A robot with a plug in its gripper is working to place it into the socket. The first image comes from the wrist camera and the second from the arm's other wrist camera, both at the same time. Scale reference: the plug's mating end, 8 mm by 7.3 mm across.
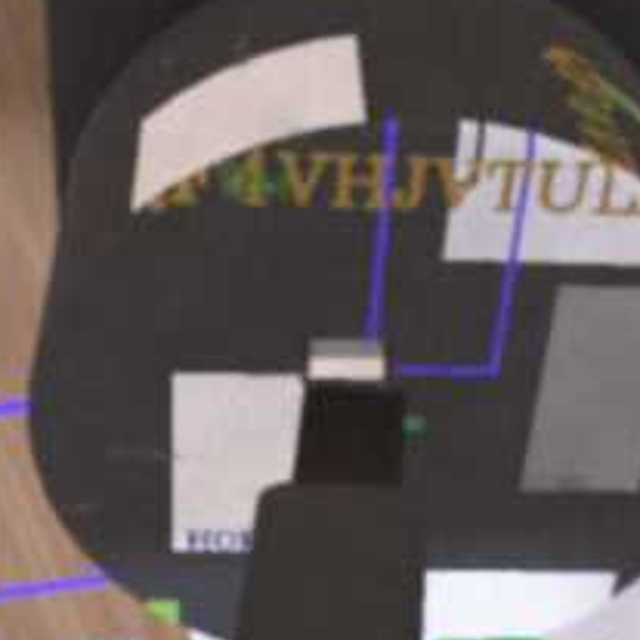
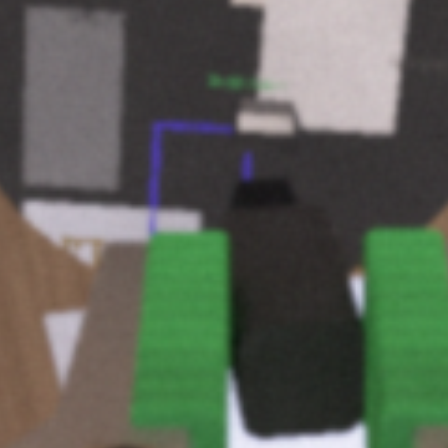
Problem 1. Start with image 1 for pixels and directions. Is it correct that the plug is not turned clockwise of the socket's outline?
Yes

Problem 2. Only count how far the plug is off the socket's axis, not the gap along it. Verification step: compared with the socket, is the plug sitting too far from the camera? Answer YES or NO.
NO

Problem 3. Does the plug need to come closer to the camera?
No.

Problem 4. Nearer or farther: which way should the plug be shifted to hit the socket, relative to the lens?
Farther

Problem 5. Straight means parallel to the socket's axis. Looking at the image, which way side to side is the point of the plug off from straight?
Right

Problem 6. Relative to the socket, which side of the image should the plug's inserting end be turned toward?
Left

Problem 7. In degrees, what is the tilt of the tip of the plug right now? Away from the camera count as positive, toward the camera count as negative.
-4°

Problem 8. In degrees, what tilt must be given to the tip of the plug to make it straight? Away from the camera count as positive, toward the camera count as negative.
+4°
